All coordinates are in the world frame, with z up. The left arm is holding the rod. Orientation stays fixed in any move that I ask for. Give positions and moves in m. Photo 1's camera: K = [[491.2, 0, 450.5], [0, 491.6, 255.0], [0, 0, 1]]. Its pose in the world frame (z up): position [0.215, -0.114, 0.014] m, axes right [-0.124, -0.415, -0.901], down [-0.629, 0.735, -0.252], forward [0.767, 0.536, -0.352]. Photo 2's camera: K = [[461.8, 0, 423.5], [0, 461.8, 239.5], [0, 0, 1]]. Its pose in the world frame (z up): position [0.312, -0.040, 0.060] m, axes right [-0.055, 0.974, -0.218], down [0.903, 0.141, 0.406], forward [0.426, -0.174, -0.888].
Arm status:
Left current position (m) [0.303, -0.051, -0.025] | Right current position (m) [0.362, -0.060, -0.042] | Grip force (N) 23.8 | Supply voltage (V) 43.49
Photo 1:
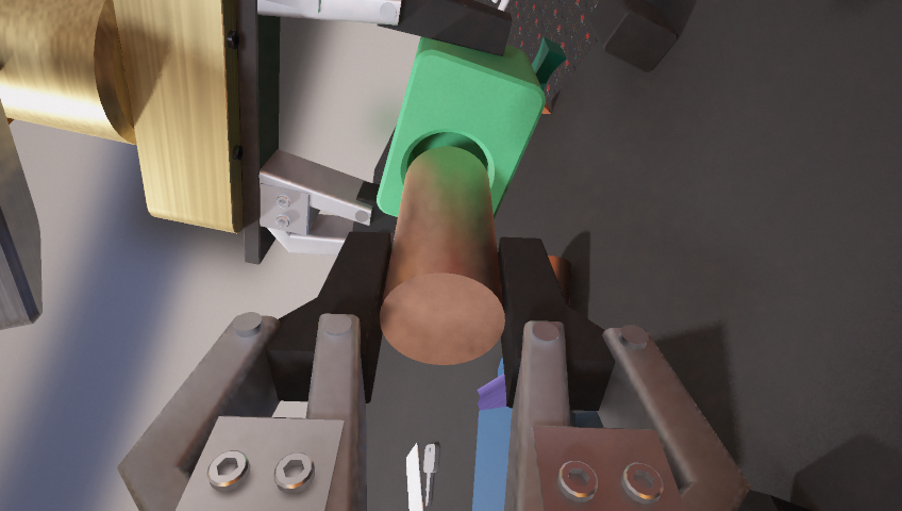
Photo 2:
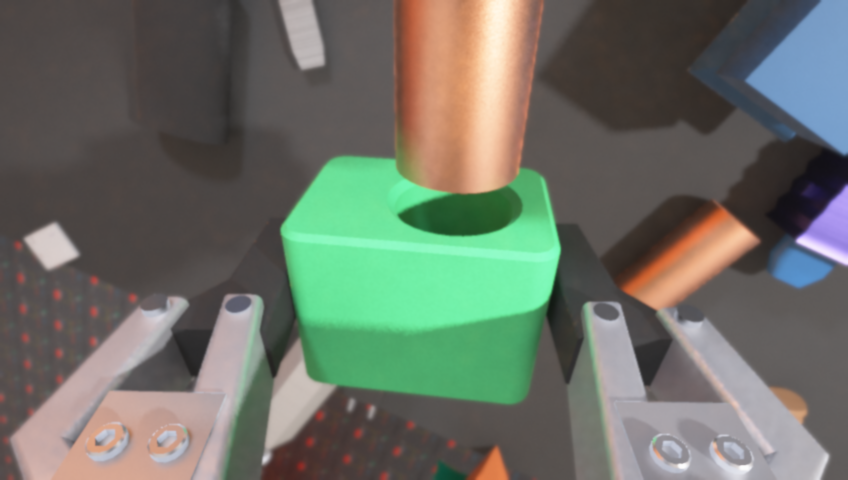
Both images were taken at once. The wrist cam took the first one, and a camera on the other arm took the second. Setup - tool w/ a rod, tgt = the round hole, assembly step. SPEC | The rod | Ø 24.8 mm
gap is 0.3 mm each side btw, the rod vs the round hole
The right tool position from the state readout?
[0.362, -0.060, -0.042]
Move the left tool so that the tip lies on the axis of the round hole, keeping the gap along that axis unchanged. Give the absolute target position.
[0.303, -0.051, -0.025]
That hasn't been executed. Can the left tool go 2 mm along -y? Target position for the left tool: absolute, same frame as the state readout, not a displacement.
[0.303, -0.053, -0.025]
